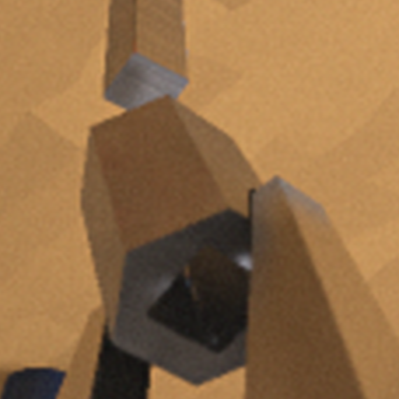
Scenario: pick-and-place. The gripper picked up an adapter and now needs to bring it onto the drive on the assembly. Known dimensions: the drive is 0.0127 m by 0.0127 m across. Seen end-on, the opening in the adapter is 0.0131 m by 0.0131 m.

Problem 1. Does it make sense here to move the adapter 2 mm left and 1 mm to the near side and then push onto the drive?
No. Swing the adapter's tail end 9 deg left and 14 deg to the far side, pivoting on its leading end. Turn it 7 deg counterclockwise, as seen from its tail end. Then make that move, and push it straight on.
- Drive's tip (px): (145, 89)
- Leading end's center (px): (155, 169)
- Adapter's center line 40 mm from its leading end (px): (204, 282)
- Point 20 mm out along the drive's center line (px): (145, 150)
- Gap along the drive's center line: 24 mm
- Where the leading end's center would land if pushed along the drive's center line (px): (154, 93)
